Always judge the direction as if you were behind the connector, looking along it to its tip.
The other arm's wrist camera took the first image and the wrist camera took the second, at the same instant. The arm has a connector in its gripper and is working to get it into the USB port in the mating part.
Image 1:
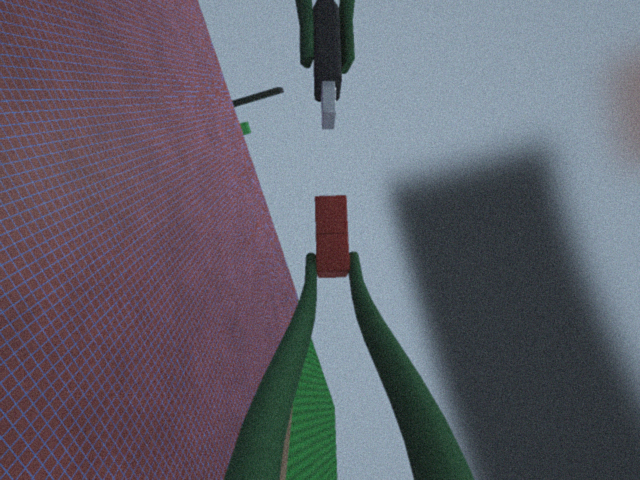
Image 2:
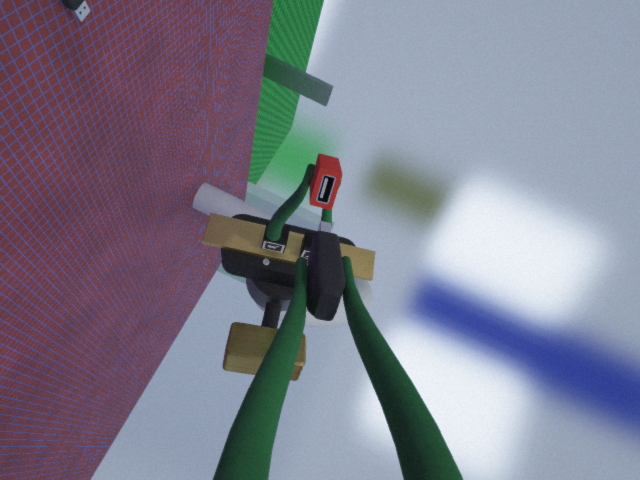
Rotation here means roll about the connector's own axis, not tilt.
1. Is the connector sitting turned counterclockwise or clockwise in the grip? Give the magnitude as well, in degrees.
Clockwise, 14 deg

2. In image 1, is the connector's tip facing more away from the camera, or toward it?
Toward

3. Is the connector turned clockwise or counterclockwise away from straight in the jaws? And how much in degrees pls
Clockwise, 14 deg
